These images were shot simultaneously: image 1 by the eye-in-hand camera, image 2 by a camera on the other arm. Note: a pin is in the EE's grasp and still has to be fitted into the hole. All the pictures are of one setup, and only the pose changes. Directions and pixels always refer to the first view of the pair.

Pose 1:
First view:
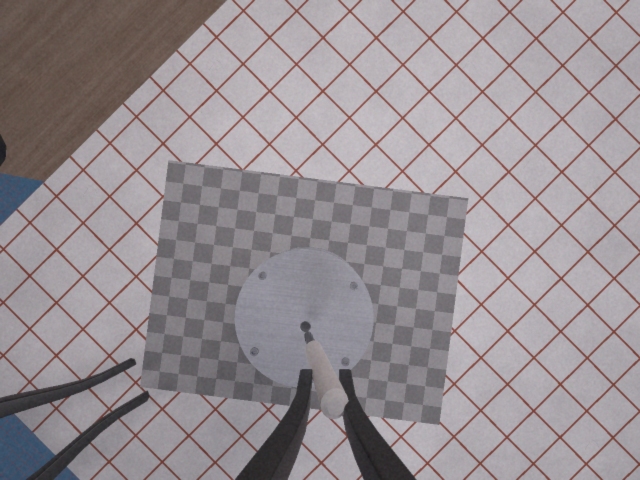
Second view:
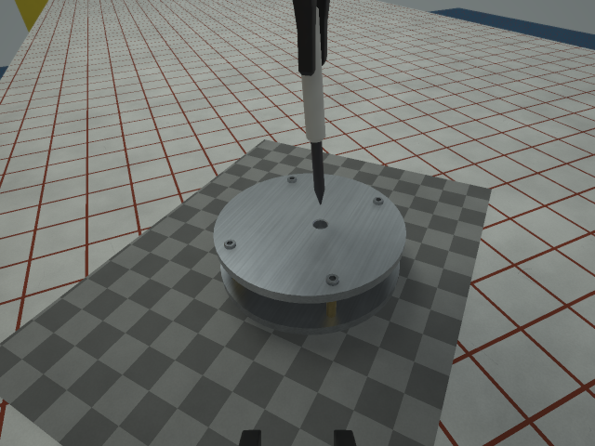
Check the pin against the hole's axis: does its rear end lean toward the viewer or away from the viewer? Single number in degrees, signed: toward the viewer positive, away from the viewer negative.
10
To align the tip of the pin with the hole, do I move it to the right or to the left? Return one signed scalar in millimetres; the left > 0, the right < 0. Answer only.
1.9
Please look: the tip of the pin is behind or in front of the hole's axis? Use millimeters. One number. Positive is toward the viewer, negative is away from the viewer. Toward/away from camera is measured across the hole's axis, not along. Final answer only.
1.1
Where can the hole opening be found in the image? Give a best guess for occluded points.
[305, 327]
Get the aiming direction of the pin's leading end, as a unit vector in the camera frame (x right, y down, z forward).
[-0.18, 0.13, 0.97]

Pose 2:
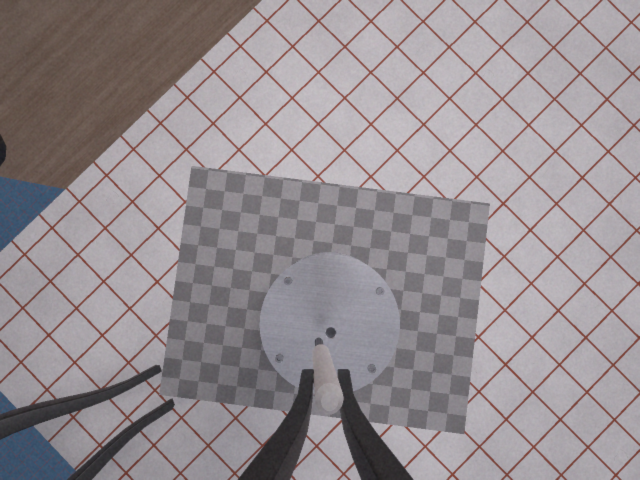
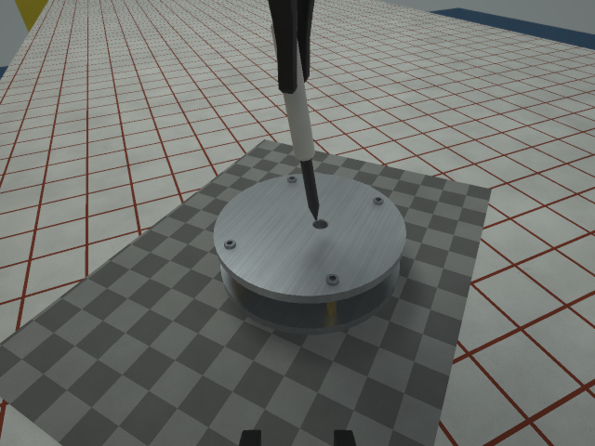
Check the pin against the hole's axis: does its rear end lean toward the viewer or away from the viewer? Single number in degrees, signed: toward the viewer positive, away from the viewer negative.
10
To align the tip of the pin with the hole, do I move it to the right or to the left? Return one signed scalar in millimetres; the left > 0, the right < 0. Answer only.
-9.4
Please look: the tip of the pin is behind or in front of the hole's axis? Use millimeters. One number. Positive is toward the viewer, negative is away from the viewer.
-0.7
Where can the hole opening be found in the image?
[330, 333]
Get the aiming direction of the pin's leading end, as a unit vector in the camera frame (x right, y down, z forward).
[-0.07, 0.20, 0.98]

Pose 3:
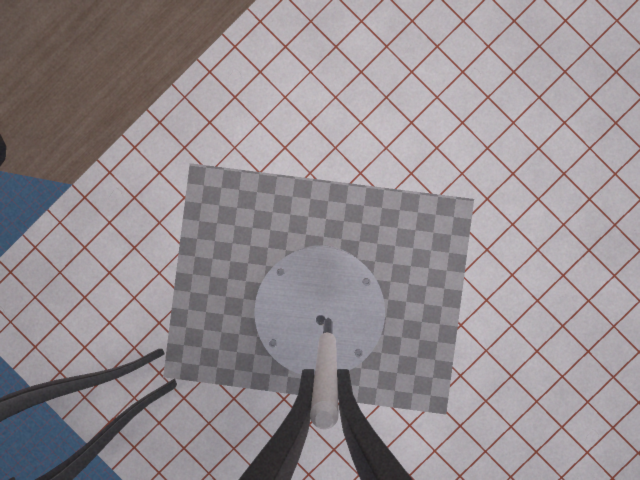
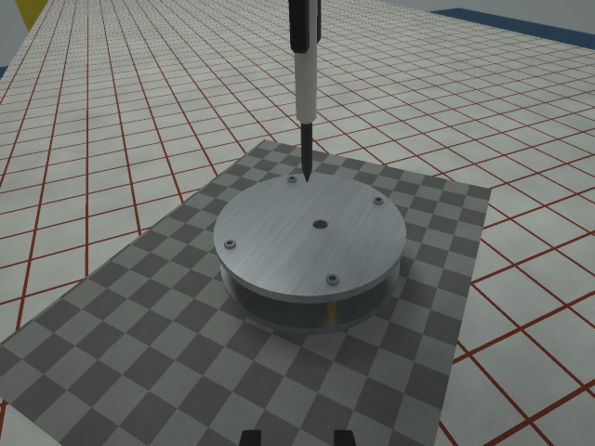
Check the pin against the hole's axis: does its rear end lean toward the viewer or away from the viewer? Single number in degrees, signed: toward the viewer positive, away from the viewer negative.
-1
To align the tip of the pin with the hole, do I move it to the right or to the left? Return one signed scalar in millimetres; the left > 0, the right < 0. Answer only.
5.9
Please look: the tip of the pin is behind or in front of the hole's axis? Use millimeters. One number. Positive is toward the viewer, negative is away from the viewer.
10.1
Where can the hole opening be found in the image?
[320, 320]
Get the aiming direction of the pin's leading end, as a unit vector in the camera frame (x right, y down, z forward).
[0.03, -0.01, 1.00]

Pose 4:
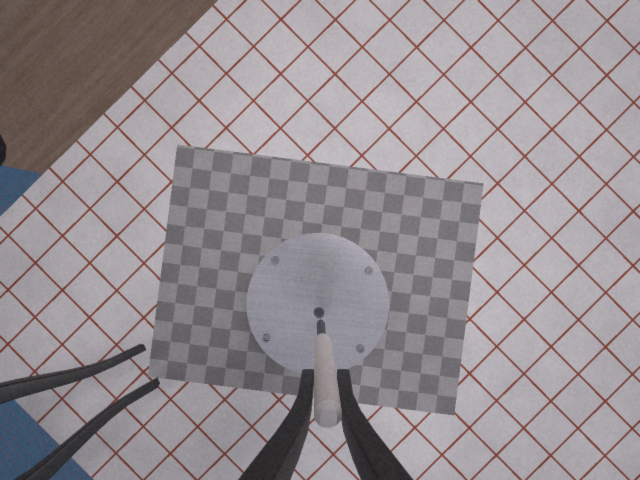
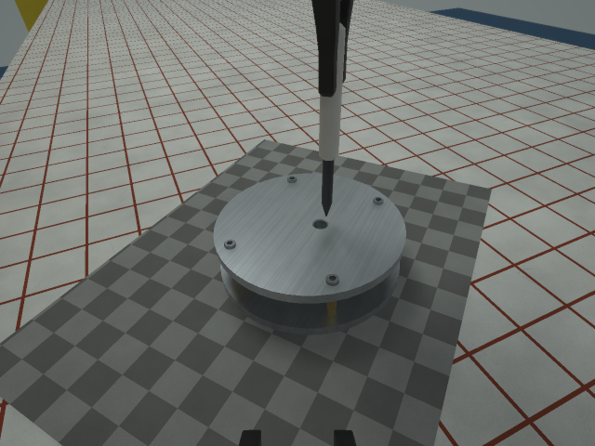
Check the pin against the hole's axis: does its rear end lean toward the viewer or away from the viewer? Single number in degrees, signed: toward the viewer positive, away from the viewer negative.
0
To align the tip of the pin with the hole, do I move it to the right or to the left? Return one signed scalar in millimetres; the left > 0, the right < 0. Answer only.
1.5
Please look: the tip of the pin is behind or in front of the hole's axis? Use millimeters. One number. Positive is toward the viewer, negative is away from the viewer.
-2.8
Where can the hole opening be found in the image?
[318, 313]
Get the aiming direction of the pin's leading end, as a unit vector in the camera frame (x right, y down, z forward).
[-0.05, 0.00, 1.00]
